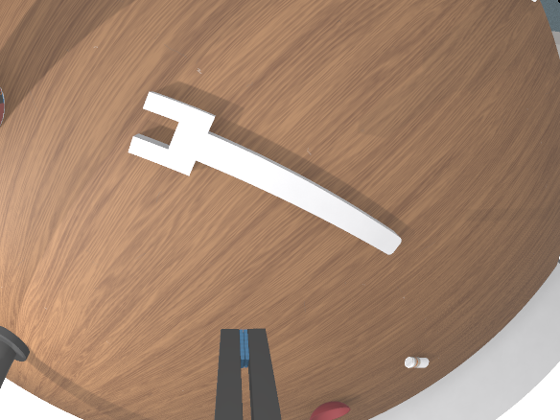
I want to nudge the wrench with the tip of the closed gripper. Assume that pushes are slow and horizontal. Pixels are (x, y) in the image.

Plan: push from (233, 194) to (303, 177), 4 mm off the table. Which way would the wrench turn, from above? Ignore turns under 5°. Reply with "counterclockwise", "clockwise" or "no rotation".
no rotation
